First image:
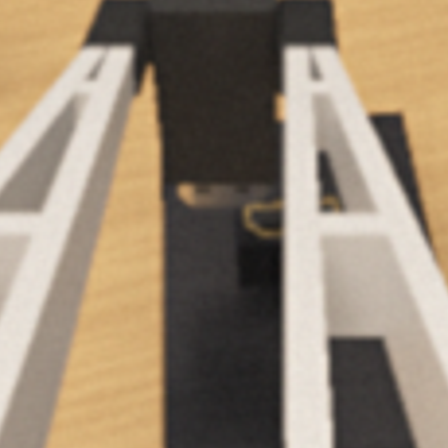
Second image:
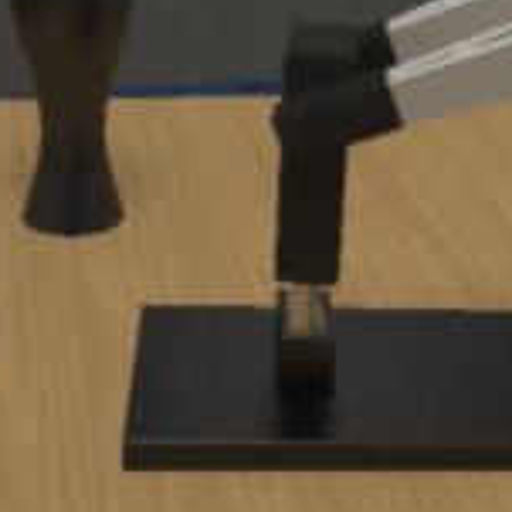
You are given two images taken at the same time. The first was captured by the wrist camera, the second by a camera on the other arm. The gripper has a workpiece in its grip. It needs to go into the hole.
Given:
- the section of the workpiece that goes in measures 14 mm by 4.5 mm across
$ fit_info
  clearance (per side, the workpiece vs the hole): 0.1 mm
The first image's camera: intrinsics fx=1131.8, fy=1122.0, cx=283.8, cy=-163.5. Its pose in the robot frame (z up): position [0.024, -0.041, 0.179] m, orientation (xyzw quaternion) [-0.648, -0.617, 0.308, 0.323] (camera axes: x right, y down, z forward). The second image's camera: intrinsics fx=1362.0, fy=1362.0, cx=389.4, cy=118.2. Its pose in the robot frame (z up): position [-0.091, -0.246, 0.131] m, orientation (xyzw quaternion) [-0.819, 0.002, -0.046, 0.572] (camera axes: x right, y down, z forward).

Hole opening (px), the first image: (293, 217)
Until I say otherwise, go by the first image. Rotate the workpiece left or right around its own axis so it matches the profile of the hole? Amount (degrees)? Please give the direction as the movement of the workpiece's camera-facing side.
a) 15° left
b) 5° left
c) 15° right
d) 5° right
d
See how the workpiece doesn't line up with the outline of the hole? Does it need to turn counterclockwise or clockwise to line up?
counterclockwise
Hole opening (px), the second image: (305, 313)
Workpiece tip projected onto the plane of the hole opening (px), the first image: (225, 218)
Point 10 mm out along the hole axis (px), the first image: (293, 180)
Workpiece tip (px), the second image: (305, 310)
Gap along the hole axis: 0.66 cm
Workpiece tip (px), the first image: (223, 194)
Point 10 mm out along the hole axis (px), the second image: (308, 262)
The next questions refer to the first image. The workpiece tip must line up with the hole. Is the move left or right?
Right
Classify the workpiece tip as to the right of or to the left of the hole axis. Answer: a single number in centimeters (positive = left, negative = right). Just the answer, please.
1.11
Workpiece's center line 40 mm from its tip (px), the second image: (318, 81)
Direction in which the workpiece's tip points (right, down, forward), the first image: [0.00, 0.80, 0.60]
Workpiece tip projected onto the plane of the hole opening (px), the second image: (303, 345)
